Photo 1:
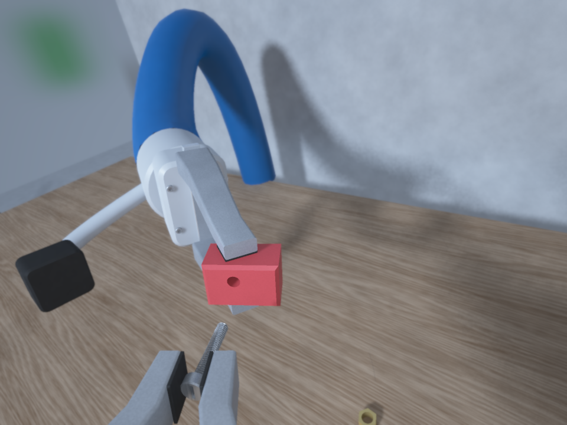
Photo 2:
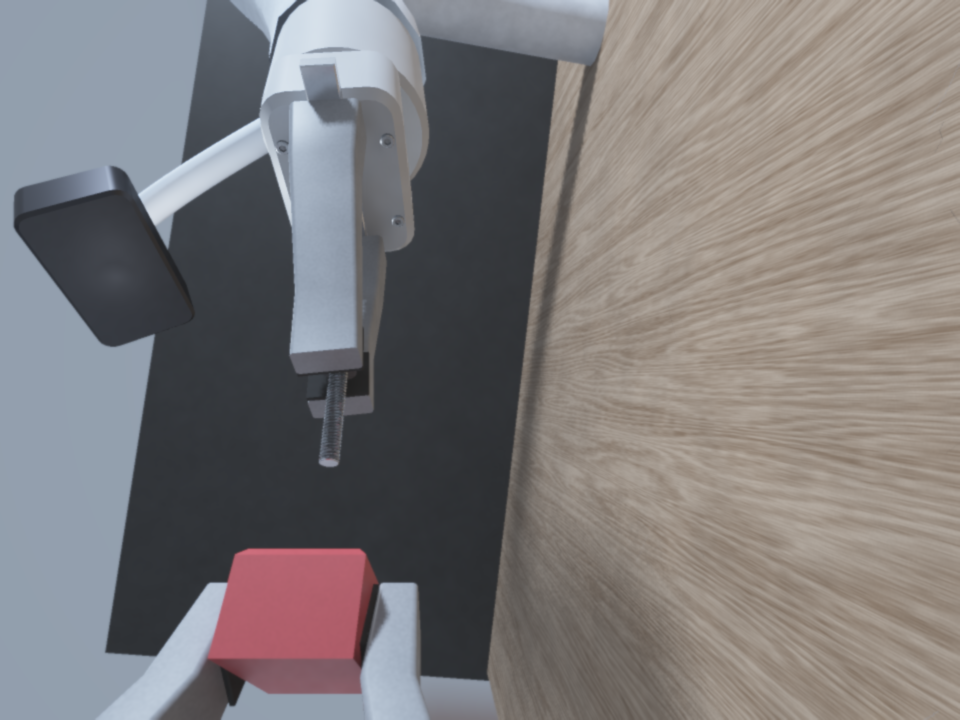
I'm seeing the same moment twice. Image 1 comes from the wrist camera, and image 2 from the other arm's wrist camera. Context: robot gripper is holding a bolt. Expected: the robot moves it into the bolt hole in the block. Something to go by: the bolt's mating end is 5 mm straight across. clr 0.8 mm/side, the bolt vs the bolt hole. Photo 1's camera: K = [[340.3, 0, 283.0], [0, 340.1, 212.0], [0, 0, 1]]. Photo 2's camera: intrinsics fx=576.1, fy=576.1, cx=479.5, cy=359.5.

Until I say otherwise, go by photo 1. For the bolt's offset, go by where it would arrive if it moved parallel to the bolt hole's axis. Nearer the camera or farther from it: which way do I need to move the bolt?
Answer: Nearer the camera.
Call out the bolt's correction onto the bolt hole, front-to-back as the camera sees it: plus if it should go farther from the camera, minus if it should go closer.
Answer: -1.5 mm
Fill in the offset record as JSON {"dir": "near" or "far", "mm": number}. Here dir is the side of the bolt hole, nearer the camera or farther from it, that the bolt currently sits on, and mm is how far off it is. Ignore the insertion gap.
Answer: {"dir": "far", "mm": 1.5}
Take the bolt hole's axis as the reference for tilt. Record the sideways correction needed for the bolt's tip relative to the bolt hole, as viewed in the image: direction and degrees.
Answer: Left, 8°
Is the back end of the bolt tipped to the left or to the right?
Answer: left
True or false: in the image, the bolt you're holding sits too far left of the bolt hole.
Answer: False
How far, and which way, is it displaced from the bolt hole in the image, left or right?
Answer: 0.9 mm right
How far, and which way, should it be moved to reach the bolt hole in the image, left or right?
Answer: 0.9 mm left
